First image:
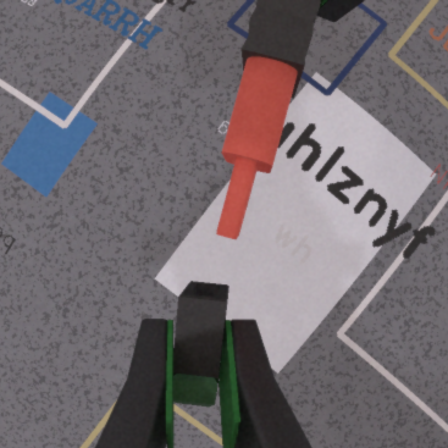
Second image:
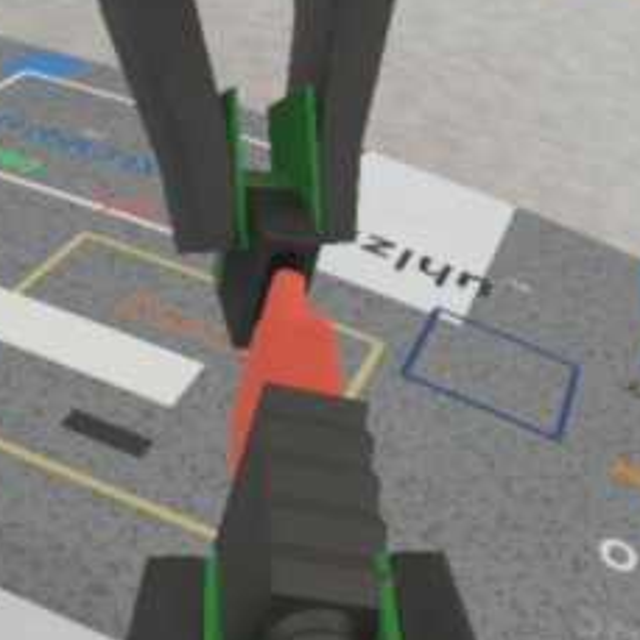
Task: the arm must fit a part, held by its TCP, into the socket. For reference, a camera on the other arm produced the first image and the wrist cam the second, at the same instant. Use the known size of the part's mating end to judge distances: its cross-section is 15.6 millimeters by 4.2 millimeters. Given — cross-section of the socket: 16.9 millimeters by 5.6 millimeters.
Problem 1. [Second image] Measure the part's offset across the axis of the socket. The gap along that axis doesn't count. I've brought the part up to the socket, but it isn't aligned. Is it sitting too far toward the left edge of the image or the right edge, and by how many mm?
The left edge, 1 mm

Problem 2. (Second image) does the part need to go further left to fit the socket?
no

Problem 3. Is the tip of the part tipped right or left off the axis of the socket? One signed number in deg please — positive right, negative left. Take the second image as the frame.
8

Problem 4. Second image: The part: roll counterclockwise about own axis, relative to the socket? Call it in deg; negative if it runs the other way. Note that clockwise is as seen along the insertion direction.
-2

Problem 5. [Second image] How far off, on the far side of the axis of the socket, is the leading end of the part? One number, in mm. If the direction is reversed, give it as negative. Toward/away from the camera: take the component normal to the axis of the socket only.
-6

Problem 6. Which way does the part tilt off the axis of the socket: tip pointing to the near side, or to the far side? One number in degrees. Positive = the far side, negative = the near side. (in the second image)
5

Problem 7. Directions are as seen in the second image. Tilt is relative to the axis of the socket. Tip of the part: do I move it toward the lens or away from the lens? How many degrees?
Toward the lens, 5°

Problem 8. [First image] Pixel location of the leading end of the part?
(227, 235)

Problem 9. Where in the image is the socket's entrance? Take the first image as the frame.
(206, 289)

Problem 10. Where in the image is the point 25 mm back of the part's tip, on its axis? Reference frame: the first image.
(258, 121)

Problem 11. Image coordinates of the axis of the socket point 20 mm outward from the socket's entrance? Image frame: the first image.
(214, 199)

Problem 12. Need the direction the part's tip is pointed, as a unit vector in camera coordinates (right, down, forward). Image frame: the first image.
[-0.25, 0.93, 0.27]

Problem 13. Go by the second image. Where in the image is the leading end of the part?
(277, 314)

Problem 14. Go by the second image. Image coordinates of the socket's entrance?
(277, 297)

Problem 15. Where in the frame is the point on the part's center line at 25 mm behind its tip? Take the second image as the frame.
(283, 423)

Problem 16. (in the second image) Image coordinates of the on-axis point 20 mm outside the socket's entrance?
(304, 375)

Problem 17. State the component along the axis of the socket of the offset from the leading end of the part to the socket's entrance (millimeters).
13 mm

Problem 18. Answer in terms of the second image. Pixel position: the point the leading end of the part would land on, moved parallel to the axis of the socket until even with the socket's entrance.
(261, 268)

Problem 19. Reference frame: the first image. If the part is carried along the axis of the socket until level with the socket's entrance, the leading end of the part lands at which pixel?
(221, 294)
